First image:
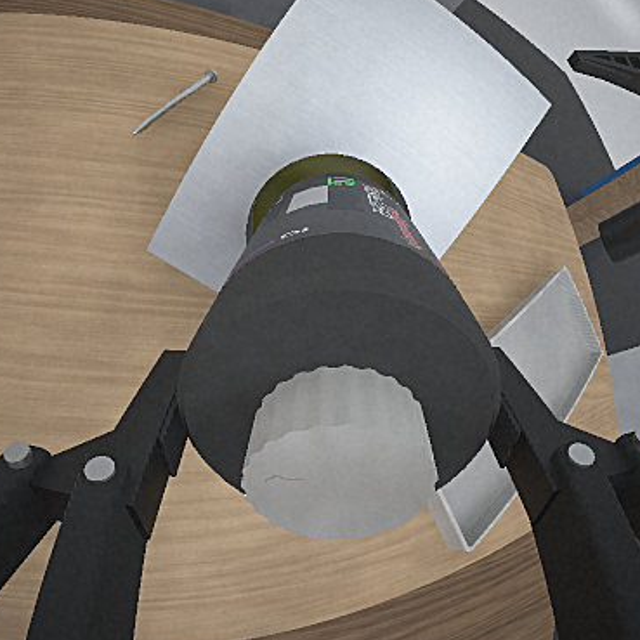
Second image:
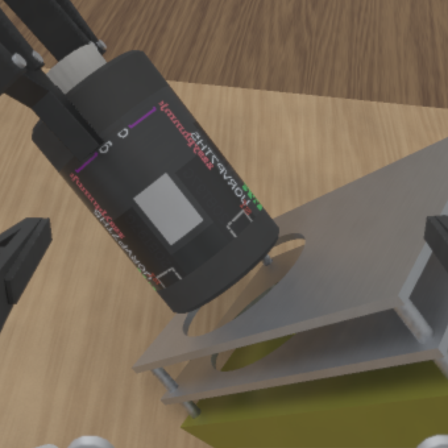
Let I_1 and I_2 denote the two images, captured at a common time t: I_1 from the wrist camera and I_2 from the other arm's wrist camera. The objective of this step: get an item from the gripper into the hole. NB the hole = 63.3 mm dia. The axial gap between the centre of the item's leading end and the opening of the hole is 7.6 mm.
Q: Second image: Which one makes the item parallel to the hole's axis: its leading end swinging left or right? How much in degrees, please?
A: right, 1°
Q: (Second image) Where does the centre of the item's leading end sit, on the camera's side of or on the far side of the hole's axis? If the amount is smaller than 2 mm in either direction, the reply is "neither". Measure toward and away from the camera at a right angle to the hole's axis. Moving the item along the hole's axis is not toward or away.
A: neither
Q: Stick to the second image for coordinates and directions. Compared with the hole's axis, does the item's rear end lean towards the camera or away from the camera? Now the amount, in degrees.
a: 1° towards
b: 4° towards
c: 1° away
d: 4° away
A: d
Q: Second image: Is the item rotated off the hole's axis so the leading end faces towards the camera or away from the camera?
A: towards
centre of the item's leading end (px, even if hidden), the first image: (336, 247)
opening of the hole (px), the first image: (330, 238)
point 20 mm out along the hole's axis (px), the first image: (333, 256)
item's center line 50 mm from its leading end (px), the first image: (338, 314)
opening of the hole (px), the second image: (242, 282)
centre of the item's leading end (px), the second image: (228, 272)
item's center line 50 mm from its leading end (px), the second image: (150, 175)
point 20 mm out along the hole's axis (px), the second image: (212, 246)
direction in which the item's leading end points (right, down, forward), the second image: [0.61, 0.77, 0.15]
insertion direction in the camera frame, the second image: [0.62, 0.76, 0.21]
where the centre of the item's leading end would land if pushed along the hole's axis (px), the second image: (239, 286)
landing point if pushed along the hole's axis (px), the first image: (334, 241)
